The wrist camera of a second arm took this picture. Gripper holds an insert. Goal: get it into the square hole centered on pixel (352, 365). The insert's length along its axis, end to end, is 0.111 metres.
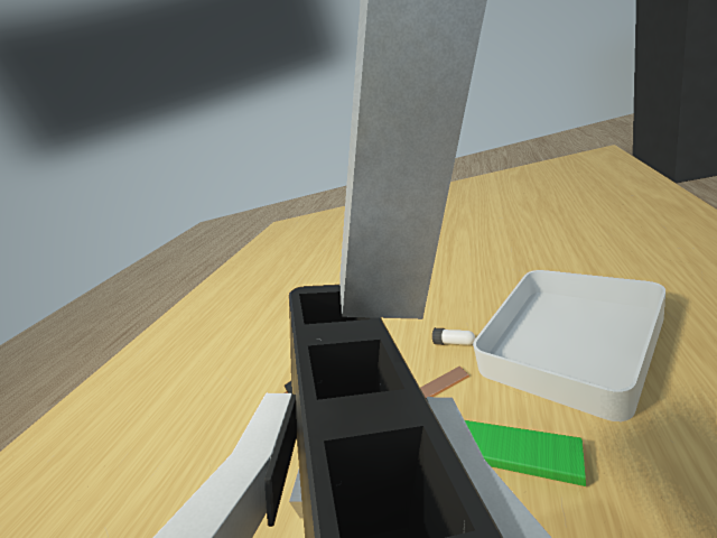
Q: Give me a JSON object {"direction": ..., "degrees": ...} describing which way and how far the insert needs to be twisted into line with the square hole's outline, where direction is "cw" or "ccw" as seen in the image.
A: {"direction": "ccw", "degrees": 8}
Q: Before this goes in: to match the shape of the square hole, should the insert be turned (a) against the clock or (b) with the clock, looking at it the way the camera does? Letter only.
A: a
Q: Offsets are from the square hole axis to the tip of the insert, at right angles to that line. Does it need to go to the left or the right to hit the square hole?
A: left
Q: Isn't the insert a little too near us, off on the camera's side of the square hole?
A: No
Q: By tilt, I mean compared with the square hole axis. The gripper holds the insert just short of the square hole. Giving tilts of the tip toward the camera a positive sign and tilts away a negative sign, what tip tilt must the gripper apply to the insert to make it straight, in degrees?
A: +3°
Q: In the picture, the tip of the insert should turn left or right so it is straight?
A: right
